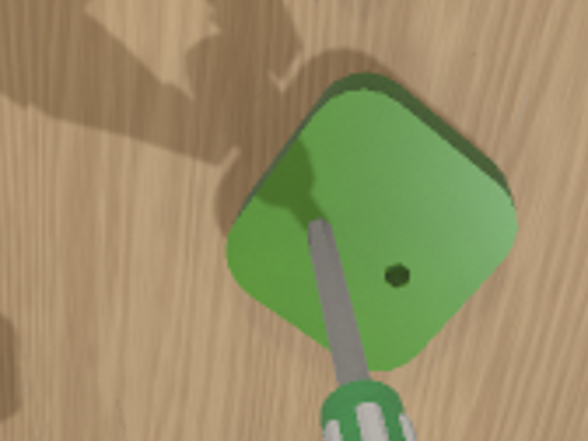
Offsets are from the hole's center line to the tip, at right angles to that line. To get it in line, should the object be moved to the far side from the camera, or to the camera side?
To the far side from the camera, 8 mm.
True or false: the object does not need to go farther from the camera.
False
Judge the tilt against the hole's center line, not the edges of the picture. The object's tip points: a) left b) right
a
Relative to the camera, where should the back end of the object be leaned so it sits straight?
Toward the camera
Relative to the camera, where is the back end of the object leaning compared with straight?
Away from the camera
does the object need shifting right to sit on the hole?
yes
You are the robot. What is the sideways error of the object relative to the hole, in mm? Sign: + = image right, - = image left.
-18 mm
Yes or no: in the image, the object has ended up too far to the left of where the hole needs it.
Yes
